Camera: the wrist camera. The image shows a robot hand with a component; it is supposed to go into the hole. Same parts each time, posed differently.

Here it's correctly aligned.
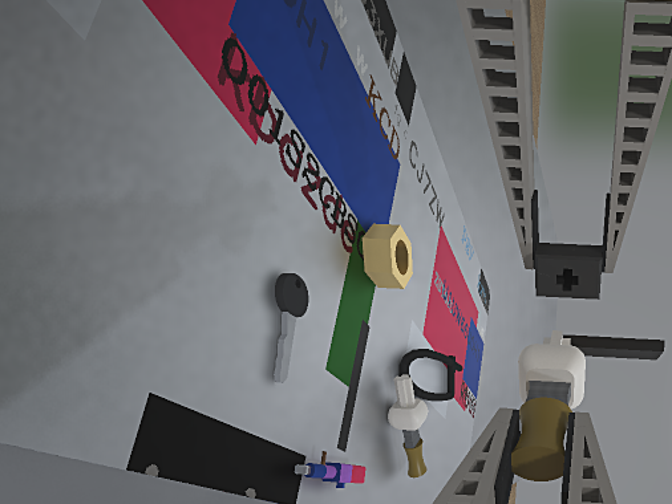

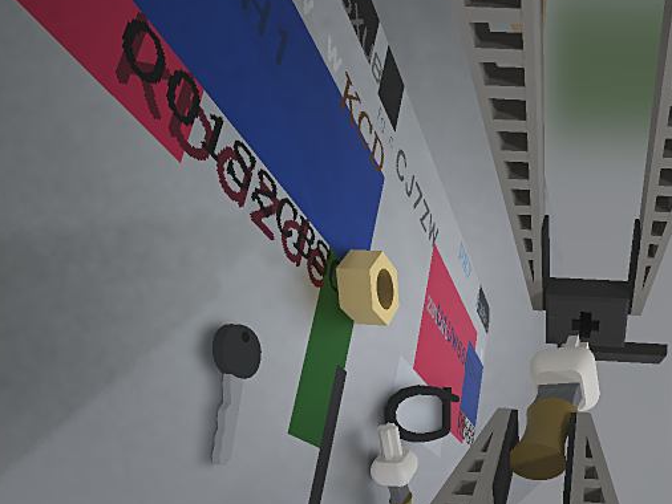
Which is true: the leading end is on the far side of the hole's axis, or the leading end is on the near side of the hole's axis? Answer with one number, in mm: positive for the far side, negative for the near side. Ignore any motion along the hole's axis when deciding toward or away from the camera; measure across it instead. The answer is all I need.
5.2
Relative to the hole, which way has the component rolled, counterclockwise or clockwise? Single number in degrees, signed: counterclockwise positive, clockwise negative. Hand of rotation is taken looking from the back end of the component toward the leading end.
11
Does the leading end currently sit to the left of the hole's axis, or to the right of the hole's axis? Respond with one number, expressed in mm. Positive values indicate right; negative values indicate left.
-3.1
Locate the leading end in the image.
(575, 347)

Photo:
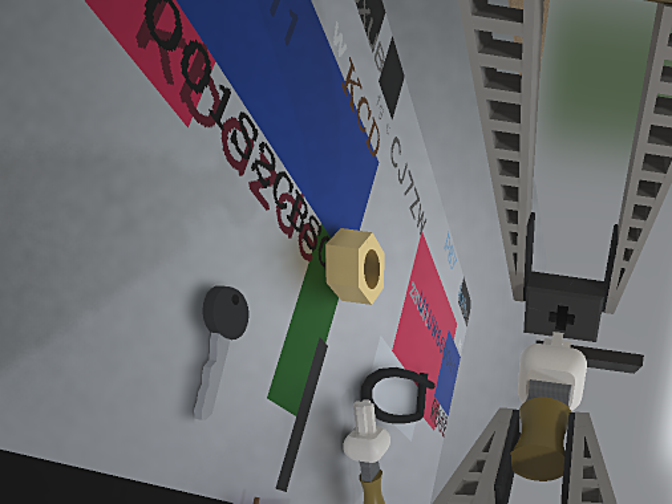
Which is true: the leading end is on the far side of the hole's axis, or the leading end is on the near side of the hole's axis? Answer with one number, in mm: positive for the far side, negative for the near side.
0.3
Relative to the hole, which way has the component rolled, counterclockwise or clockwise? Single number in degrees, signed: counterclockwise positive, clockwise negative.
0
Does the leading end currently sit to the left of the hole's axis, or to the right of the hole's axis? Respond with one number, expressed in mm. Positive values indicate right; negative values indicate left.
-0.1
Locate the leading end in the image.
(557, 343)

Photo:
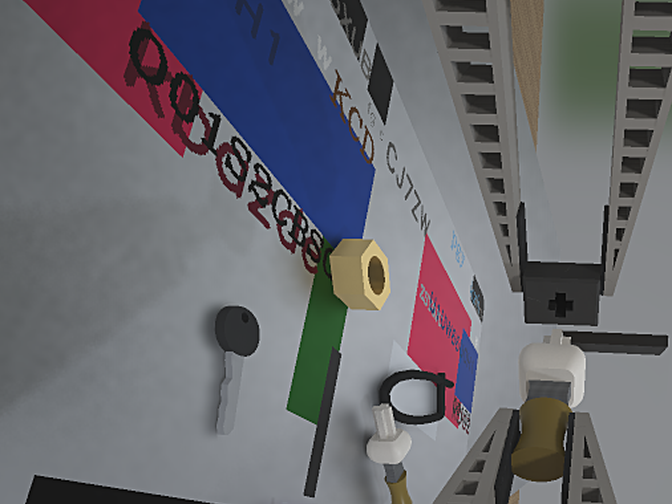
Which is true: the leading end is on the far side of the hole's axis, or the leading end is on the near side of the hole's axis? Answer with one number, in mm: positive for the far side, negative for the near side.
2.1
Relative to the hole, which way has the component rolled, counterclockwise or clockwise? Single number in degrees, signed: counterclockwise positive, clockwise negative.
-1
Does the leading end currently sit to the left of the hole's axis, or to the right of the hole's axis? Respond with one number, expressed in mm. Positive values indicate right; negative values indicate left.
1.1
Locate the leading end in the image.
(557, 340)

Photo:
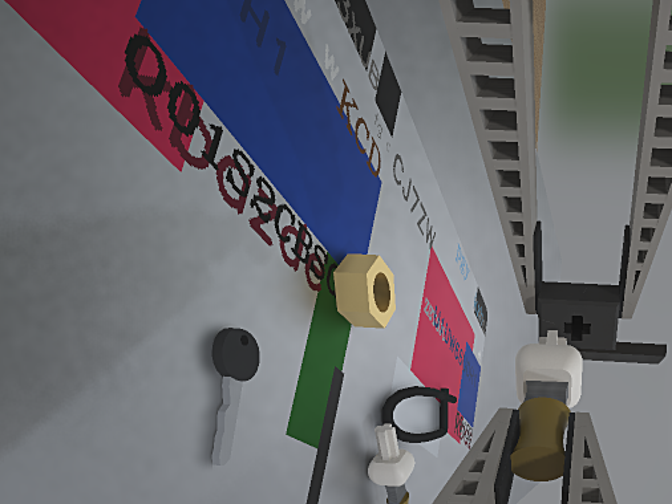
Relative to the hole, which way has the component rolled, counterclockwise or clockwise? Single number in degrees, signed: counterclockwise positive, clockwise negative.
0
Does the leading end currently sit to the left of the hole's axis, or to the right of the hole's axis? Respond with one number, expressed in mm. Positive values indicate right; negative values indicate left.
-9.1
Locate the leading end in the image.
(552, 341)

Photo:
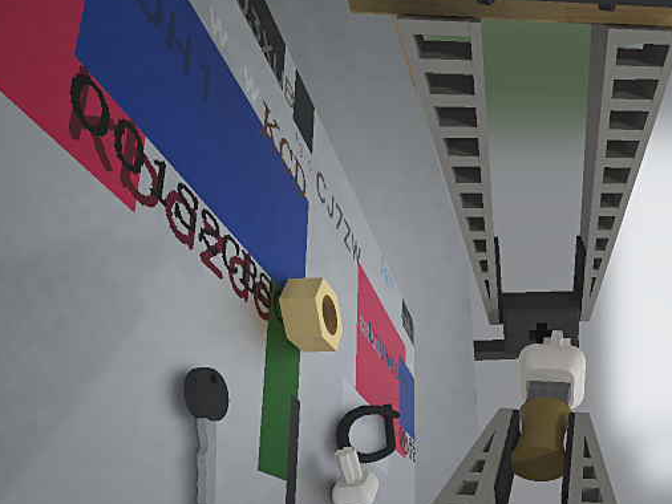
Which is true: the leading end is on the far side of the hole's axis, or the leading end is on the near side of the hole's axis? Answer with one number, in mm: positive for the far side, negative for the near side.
-7.2
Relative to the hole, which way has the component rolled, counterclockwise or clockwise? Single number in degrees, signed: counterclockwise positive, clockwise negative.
0
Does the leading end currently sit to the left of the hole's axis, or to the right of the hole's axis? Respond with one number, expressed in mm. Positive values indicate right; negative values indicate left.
5.7
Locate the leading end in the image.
(557, 342)

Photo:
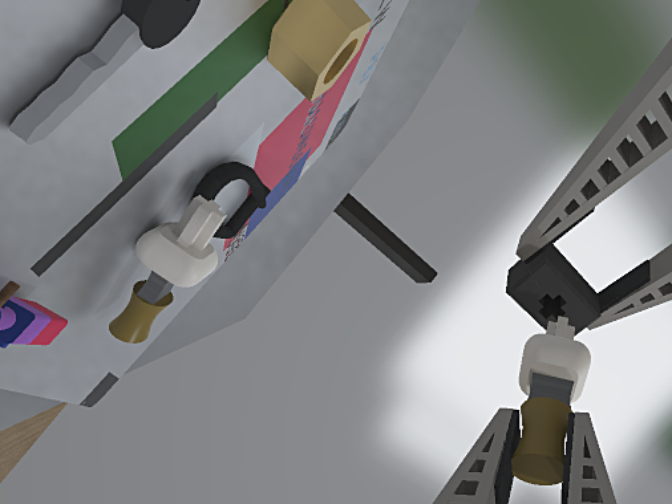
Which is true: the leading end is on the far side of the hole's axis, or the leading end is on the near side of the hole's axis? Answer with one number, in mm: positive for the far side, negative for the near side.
3.5
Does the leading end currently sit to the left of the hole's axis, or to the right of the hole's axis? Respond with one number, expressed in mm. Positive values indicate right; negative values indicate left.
3.1
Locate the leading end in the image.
(560, 328)

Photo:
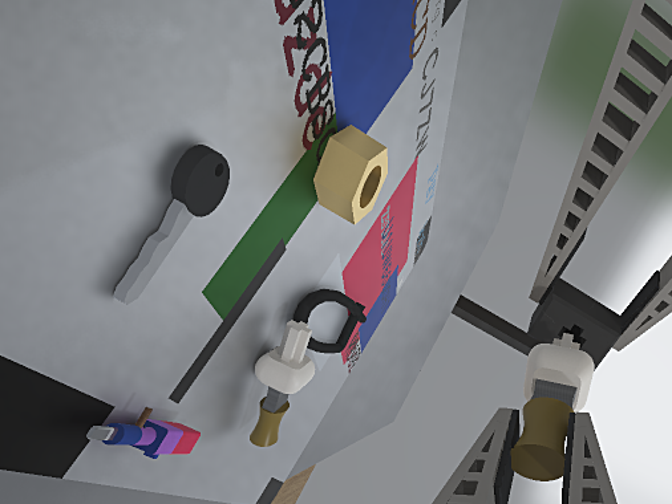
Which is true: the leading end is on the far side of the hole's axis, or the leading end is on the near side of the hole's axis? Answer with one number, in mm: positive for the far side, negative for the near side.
-1.2
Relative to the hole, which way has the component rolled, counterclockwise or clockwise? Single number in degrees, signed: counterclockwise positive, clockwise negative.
21
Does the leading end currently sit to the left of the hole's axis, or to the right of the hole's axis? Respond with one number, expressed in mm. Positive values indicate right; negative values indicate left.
-1.9
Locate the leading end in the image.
(566, 345)
